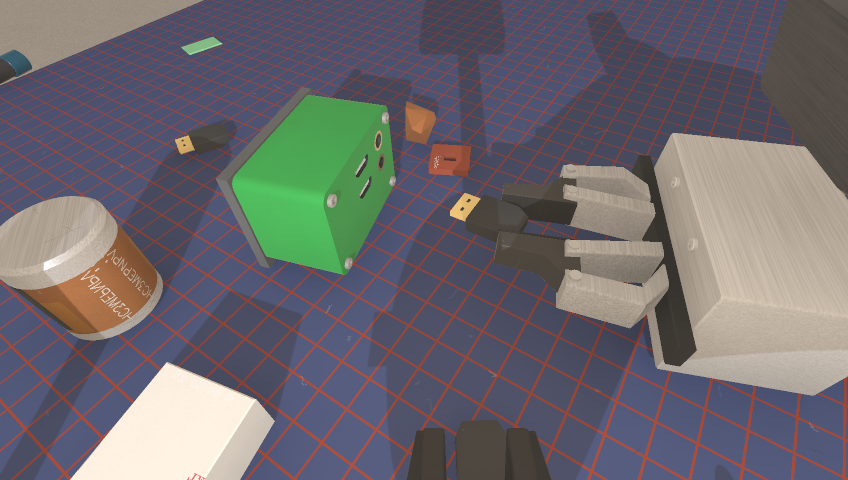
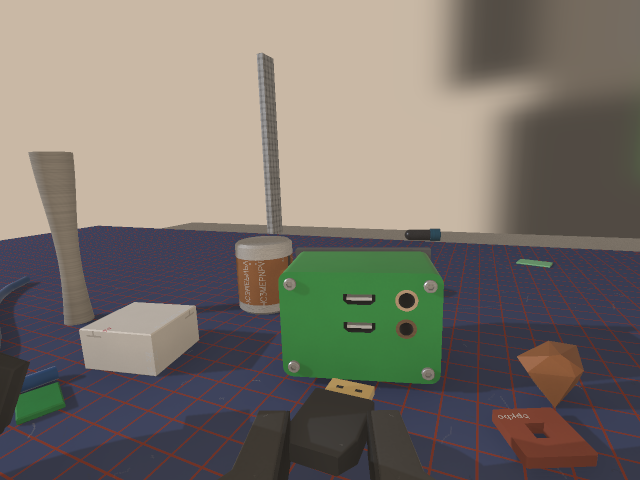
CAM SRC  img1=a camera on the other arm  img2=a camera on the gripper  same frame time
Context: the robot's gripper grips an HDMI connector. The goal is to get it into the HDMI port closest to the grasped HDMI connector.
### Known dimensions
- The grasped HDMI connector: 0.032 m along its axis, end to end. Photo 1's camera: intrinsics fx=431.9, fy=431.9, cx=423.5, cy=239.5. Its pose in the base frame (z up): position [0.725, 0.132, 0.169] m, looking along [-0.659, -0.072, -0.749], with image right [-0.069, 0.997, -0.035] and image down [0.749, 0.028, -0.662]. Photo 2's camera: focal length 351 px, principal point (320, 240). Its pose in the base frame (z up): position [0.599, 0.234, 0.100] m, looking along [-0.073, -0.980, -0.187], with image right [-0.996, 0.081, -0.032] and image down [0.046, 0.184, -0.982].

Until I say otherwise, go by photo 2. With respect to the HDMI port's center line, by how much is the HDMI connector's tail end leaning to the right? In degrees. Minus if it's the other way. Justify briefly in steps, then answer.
Leading end at (353, 387)
30 mm back along its center line: (315, 454)
If it were straight, that would be at (346, 462)
The difference has a component of 31.4 px to the left
At about 4.14 px/mm, that's 31.4 / 4.14 = 7.6 mm
Its tail end leans asin(7.6 / 30) = 15° that way, so its leading end points to the right
So: -15
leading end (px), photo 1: (457, 205)
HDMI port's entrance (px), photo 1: (366, 188)
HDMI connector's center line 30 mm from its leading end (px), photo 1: (518, 228)
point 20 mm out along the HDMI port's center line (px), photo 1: (405, 195)
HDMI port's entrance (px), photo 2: (359, 327)
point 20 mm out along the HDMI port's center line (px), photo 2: (357, 349)
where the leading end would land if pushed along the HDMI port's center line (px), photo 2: (359, 327)
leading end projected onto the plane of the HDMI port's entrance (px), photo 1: (366, 188)
